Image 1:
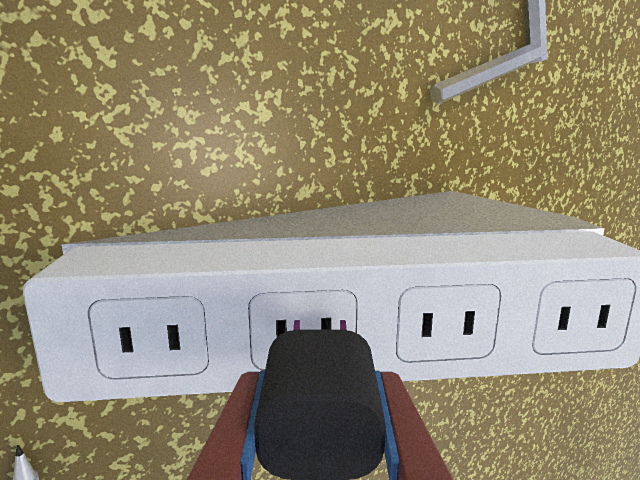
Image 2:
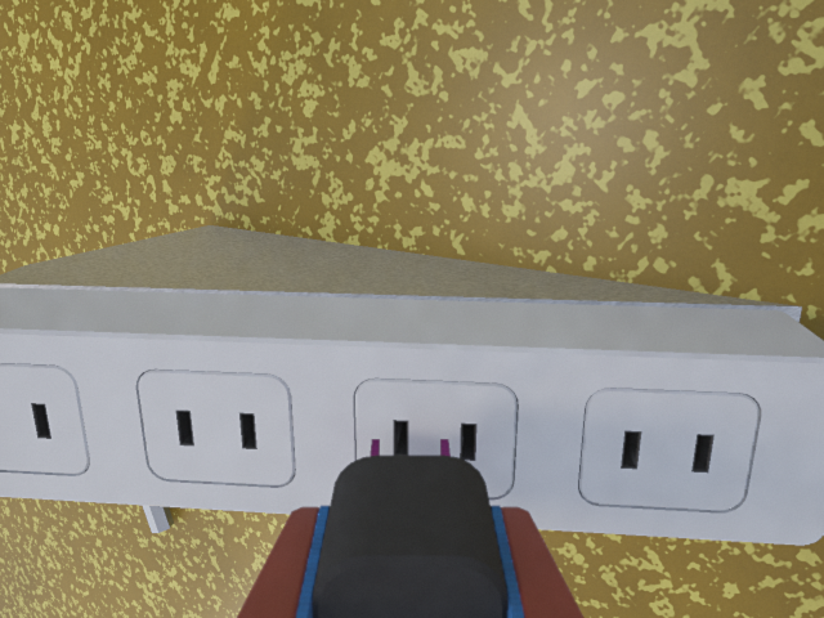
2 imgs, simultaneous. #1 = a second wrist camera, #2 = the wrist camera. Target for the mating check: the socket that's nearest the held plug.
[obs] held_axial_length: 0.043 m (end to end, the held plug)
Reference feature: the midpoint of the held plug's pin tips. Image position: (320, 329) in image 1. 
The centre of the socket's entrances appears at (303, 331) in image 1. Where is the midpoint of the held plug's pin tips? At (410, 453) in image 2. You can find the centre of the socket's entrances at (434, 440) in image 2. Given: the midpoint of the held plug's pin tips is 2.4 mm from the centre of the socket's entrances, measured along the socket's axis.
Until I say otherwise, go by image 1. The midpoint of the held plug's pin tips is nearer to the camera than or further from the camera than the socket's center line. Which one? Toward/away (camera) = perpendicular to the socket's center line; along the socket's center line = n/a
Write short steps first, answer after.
Image 1: tip at (320, 329), socket at (303, 331)
Image 2: tip at (410, 453), socket at (434, 440)
Let g be the gap along the axis, d the offset away from image 1's camera, and s the offset to the right in image 1
s ≈ 4.6 mm
In image 1 it looks 0.2 mm out along the axis: 0.48 g + 0.88 d - 0.03 s = 0.2
In image 2 it looks 3.0 mm out along the axis: 0.49 g - 0.84 d + 0.22 s = 3.0
Solving: g = 2.4 mm, d = -0.9 mm
So: nearer

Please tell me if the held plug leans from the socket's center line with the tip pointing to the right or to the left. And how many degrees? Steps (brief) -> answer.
Tip at (320, 329)
30 mm back along its center line: (320, 398)
If it were straight, that would be at (333, 396)
The difference has a component of 13.9 px to the left
At about 4.64 px/mm, that's 13.9 / 4.64 = 3.0 mm
Its back end leans asin(3.0 / 30) = 6° that way, so its tip points to the right
So: right, 6 degrees
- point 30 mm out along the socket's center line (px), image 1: (312, 397)
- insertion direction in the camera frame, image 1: [-0.10, -0.29, 0.95]
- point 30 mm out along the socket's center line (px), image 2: (421, 541)
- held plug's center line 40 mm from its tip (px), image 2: (410, 609)
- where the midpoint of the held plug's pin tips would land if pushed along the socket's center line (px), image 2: (411, 446)
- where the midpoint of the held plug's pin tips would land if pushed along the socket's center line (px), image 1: (319, 325)
